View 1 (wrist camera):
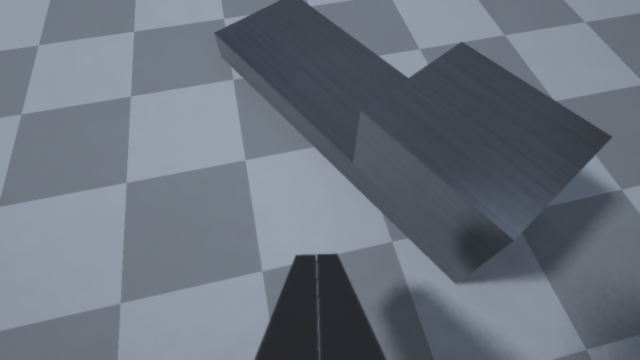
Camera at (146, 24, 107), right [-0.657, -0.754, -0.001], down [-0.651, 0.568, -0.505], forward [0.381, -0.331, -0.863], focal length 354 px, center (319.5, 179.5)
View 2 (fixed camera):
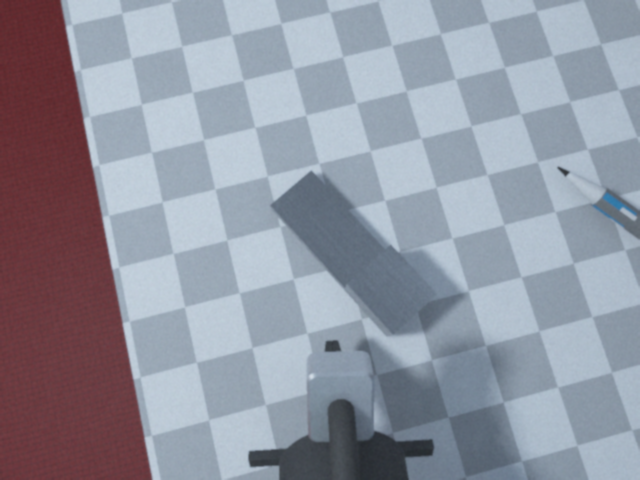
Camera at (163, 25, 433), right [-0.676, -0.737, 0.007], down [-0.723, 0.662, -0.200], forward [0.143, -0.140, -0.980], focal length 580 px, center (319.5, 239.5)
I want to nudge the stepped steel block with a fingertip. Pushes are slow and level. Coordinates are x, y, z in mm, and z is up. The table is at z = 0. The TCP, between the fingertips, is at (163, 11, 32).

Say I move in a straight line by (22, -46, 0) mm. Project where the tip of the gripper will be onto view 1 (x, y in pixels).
(388, 104)

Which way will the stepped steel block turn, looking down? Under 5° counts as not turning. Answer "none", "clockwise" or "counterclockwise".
none
